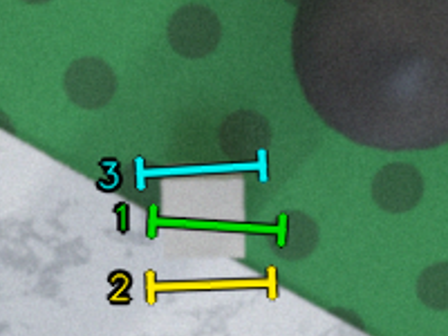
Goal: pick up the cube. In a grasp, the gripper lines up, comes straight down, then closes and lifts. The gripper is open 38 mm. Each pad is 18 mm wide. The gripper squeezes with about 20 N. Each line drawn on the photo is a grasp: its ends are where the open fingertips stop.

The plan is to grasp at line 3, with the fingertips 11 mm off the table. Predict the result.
It's held firmly, and lifts cleanly.
